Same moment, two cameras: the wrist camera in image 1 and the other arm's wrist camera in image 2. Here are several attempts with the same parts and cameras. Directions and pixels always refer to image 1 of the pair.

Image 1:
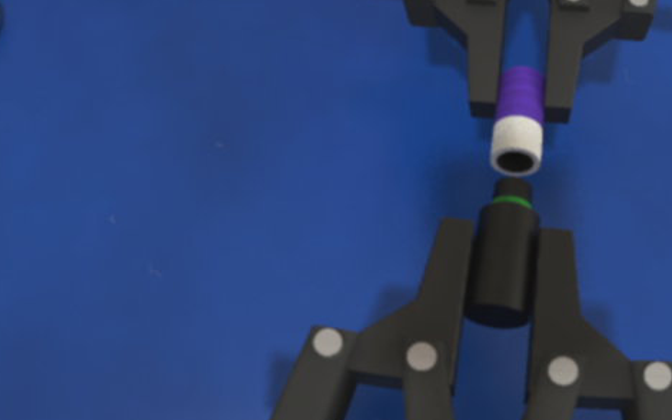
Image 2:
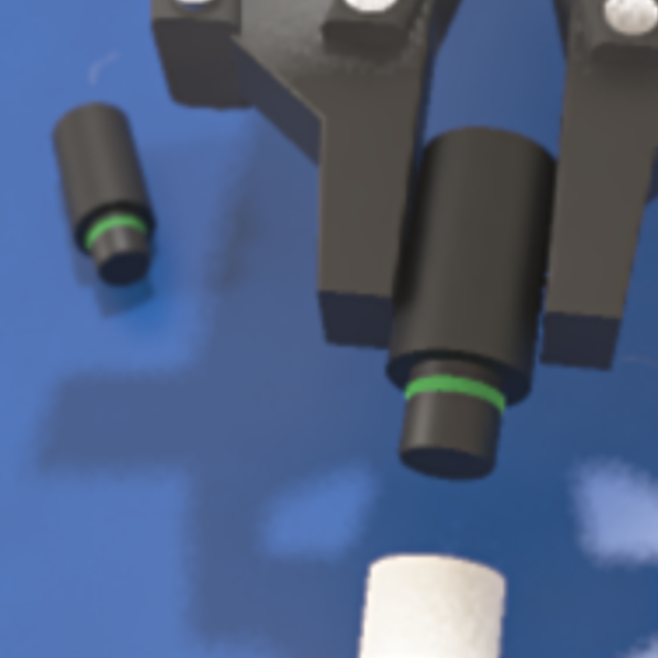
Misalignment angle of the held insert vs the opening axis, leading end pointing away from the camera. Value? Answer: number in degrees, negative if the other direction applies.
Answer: 1

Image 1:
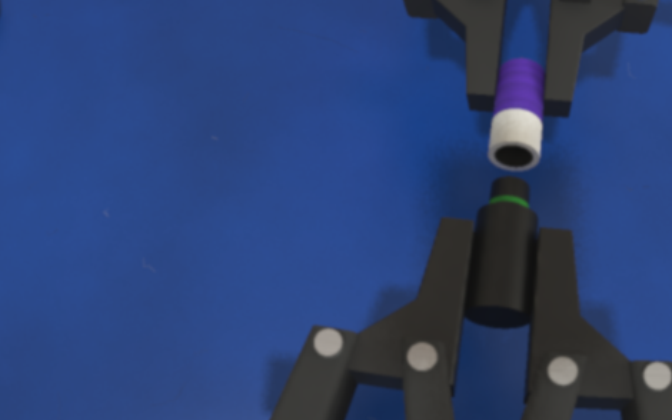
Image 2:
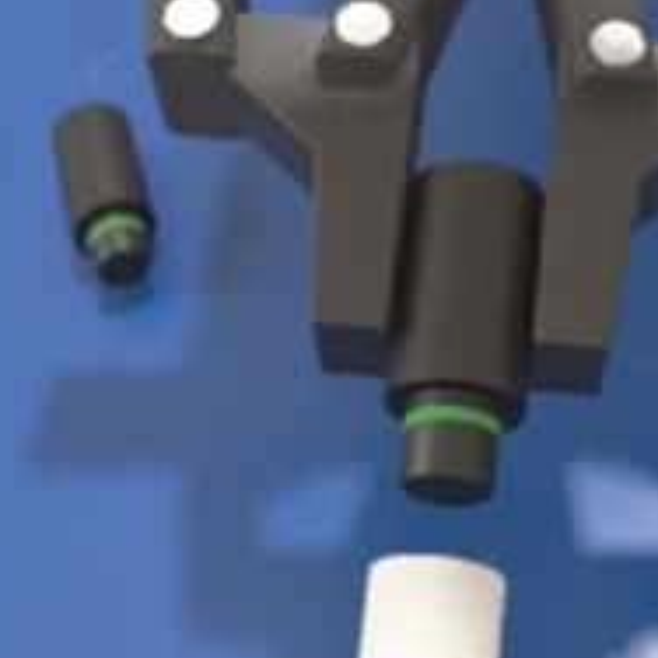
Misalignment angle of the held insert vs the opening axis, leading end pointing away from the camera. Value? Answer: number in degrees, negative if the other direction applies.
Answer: 0

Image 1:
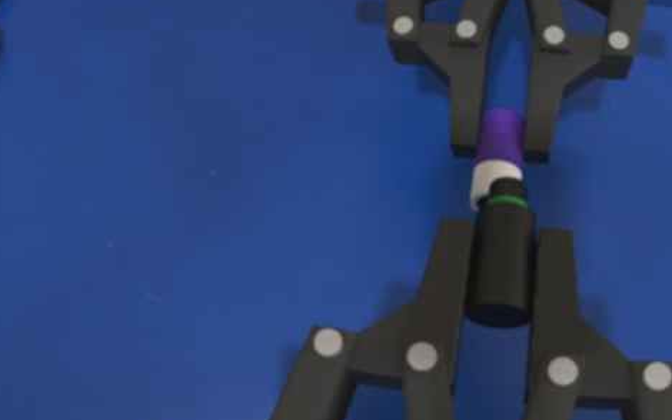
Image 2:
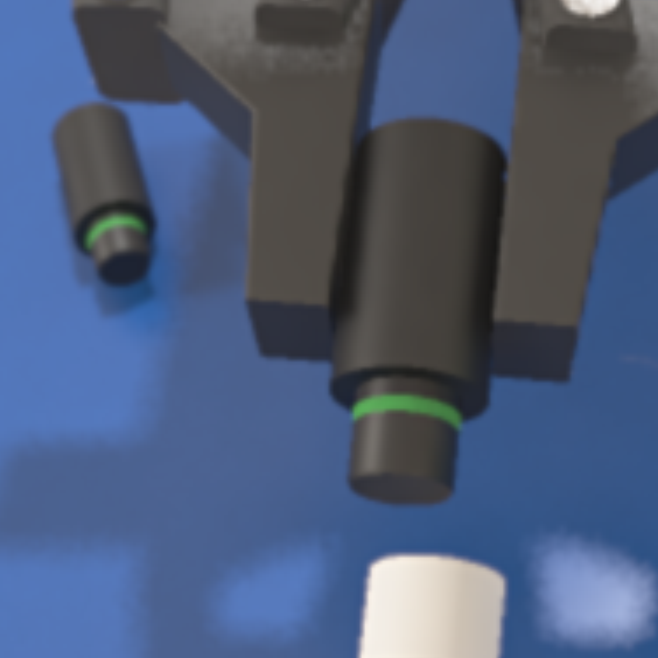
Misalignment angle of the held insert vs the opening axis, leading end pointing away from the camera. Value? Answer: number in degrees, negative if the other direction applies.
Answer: 2

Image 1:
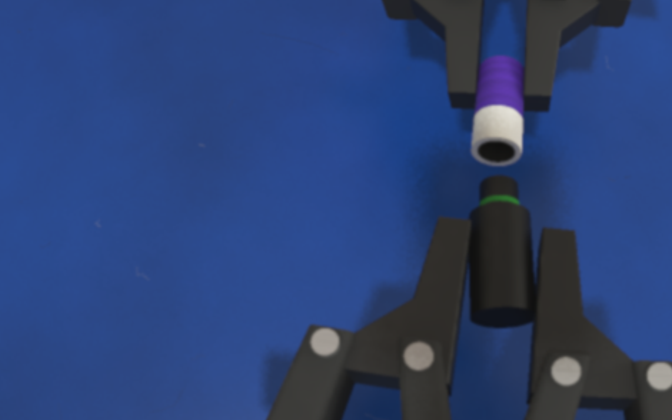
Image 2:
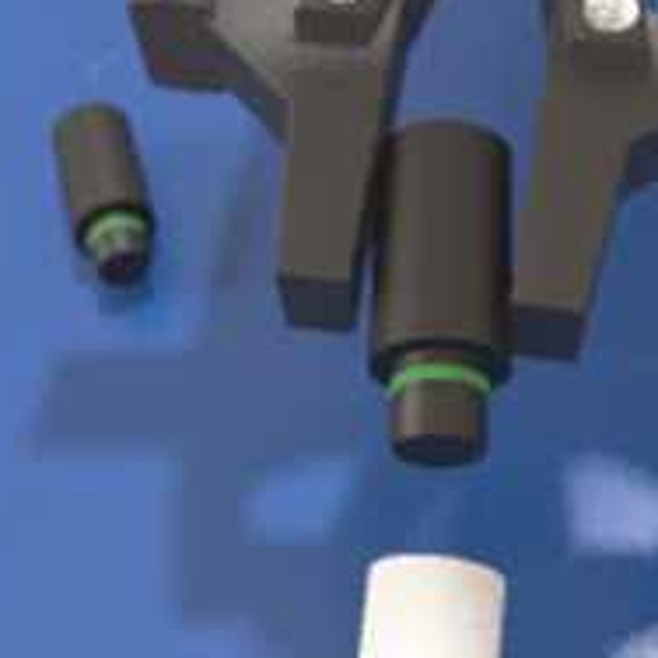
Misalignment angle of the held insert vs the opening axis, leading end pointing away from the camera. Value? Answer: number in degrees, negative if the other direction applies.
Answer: 0
